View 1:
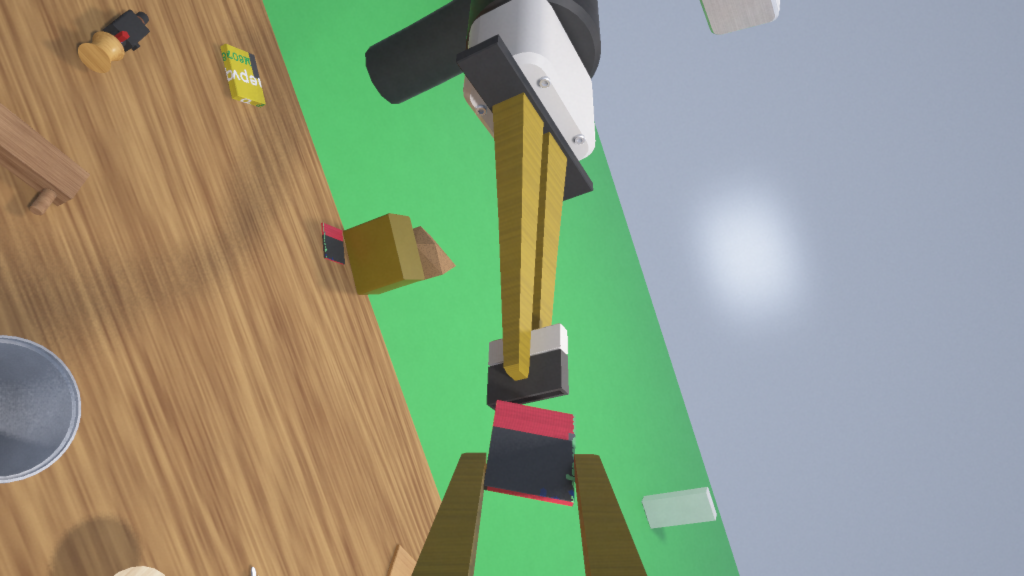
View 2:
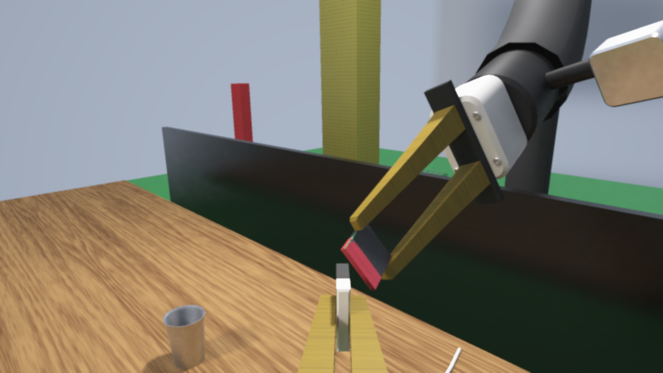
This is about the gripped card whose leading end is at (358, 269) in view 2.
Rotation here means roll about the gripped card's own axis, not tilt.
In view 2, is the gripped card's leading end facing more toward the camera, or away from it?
Toward

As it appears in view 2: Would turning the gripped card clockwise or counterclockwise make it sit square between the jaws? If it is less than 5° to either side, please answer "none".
Clockwise

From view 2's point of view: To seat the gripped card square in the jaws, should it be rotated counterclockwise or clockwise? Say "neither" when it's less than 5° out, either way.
Clockwise
